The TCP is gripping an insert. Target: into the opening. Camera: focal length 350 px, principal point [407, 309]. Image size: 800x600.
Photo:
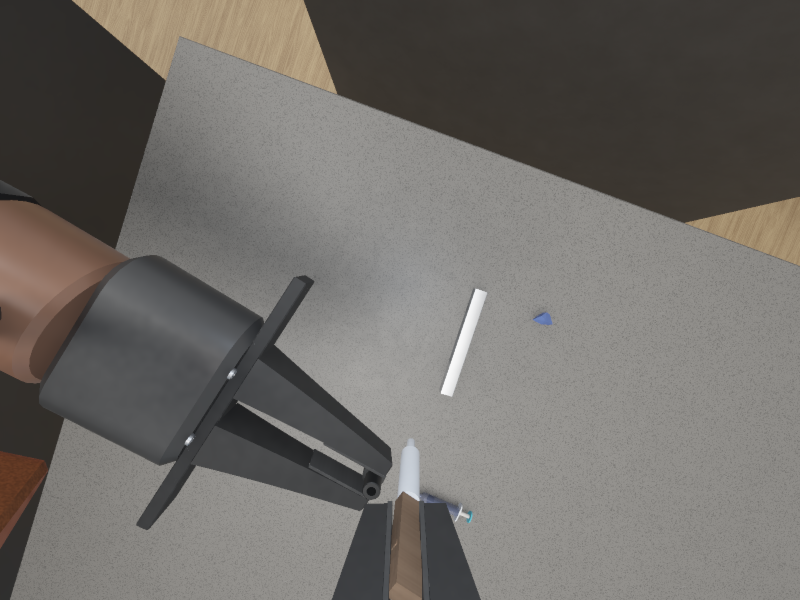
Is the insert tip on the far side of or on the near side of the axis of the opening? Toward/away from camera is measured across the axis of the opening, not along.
near side
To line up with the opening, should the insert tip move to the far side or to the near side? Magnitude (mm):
25.2 mm to the far side
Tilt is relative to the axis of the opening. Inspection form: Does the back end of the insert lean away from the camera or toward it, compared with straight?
The back end leans 4° away from the camera.
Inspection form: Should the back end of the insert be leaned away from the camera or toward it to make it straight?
The back end should be leaned 4° toward the camera.
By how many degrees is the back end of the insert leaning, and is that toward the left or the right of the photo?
2°, toward the left.
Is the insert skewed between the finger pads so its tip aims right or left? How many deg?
2 deg right
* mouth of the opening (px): [371, 491]
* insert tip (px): [410, 441]
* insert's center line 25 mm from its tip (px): [409, 475]
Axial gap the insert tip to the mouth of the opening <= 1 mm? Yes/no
yes
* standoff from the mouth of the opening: 0.8 mm
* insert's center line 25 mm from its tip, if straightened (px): [412, 471]
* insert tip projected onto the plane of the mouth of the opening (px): [410, 441]
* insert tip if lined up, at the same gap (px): [371, 492]
